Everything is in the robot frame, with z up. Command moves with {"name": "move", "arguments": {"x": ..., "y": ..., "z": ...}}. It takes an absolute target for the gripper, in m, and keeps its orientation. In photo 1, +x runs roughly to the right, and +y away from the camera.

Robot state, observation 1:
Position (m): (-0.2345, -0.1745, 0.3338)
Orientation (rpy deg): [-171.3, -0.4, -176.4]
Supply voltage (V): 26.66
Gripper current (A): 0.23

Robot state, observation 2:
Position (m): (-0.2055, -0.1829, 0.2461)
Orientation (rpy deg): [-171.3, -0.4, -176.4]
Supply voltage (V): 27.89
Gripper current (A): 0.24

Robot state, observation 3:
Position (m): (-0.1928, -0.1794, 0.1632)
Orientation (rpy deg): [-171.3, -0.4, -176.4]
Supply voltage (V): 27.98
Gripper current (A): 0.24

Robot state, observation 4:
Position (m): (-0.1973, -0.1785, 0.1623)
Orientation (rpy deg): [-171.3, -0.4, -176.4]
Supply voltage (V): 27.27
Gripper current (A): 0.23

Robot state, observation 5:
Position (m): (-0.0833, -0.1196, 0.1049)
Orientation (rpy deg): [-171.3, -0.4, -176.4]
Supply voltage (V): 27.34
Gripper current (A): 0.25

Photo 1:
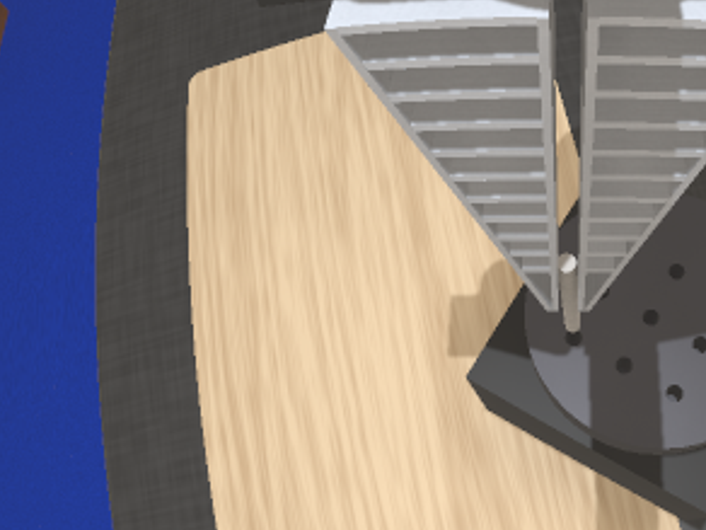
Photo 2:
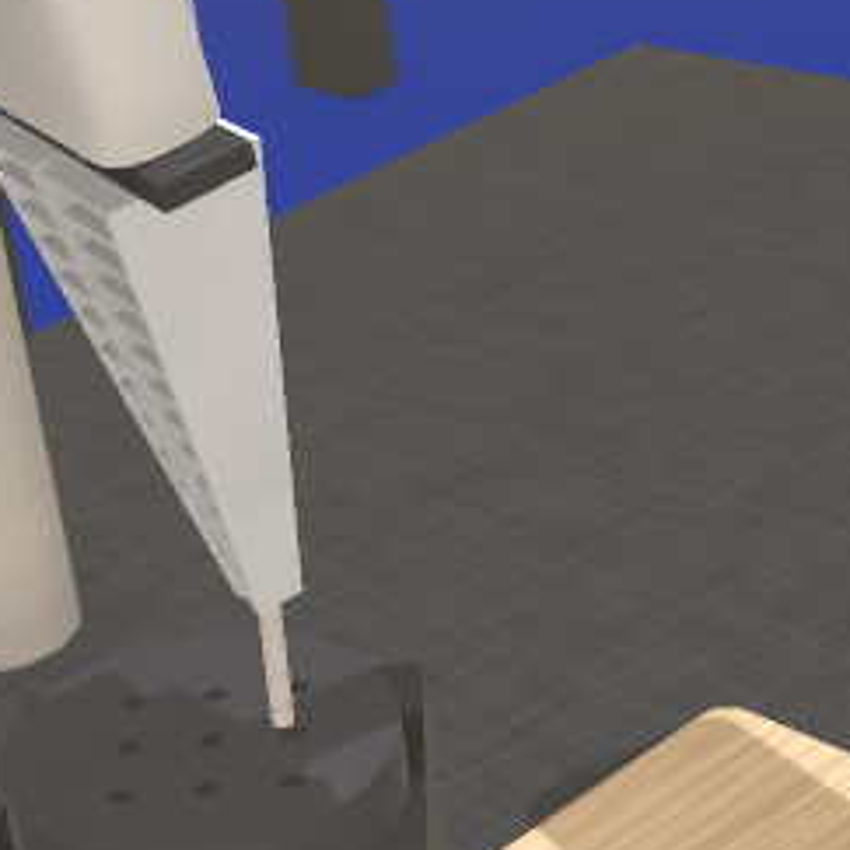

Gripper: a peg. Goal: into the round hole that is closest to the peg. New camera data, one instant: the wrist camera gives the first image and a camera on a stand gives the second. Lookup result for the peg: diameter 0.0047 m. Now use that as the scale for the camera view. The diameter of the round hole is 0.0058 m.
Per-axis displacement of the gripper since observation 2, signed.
(0.1222, 0.0633, -0.1412)

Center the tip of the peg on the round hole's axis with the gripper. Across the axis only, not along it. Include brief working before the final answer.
Now at (-0.0833, -0.1196, 0.1049)
Move by (0.0003, 0.0003, 0.0000)
x: -0.0833 + 0.0003 = -0.0830
y: -0.1196 + 0.0003 = -0.1193
z: 0.1049 + 0.0000 = 0.1049
Answer: {"name": "move", "arguments": {"x": -0.0830, "y": -0.1193, "z": 0.1049}}
